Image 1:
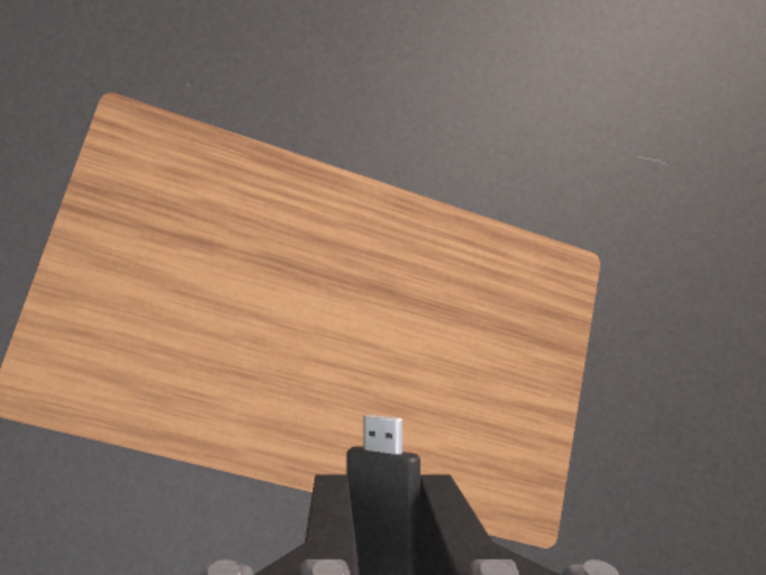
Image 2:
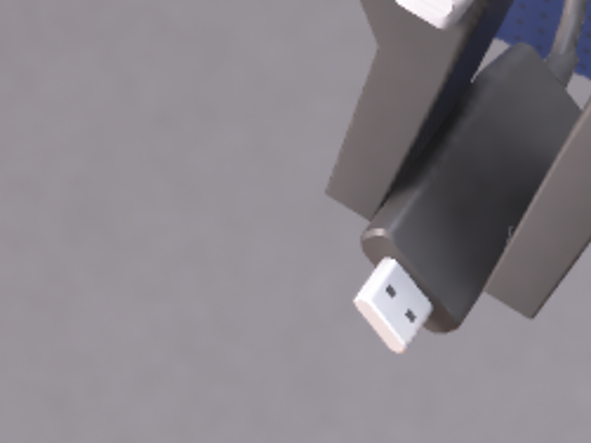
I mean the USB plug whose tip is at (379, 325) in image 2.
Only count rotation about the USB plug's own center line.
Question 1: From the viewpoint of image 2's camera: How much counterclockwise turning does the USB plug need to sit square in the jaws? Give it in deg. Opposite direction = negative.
30
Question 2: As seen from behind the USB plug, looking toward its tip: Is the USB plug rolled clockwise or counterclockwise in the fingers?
counterclockwise
